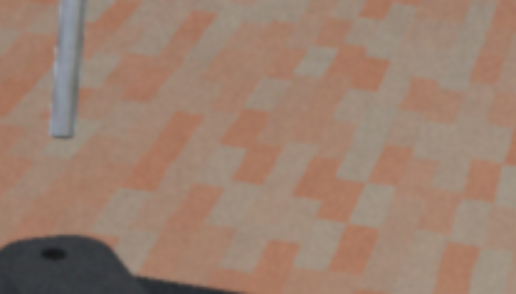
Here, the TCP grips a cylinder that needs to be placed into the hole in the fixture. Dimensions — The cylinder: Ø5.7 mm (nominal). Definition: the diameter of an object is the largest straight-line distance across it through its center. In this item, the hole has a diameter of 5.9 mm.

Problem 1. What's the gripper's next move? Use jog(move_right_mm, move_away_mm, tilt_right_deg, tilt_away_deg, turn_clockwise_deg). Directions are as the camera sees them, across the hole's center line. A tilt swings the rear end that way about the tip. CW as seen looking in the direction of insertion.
jog(-0.3, -6.1, -2, -12, 0)
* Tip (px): (61, 137)
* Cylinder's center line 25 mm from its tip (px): (71, 22)
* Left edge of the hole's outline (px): (40, 253)
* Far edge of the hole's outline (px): (54, 248)
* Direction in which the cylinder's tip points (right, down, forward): [-0.10, 0.99, 0.12]
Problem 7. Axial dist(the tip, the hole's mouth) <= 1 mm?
No
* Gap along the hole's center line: 24.9 mm
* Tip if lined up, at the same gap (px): (60, 147)
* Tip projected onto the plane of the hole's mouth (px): (56, 242)
